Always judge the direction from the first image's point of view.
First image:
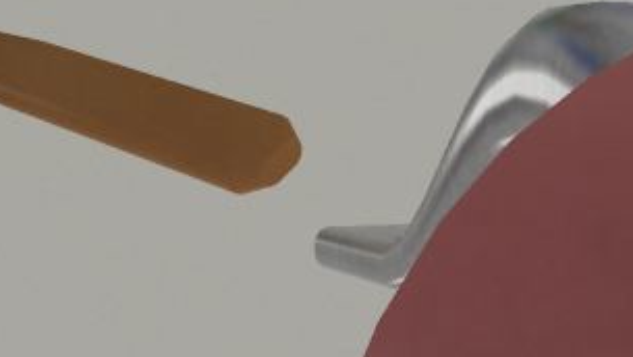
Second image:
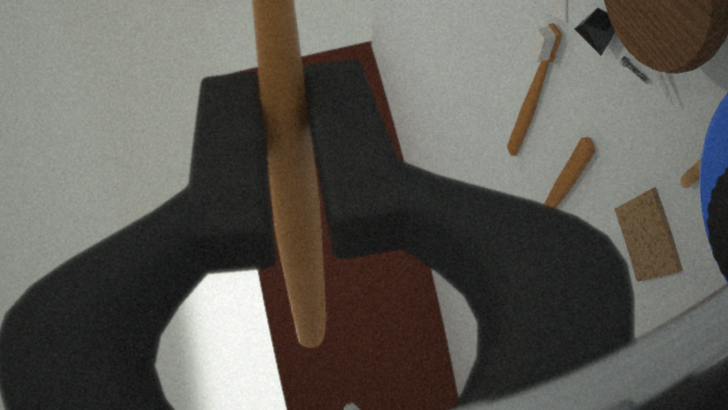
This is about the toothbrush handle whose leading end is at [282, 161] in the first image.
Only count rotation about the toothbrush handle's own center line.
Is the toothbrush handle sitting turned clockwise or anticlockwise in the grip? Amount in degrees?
Anticlockwise, 15 degrees
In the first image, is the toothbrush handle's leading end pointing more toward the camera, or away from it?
Toward
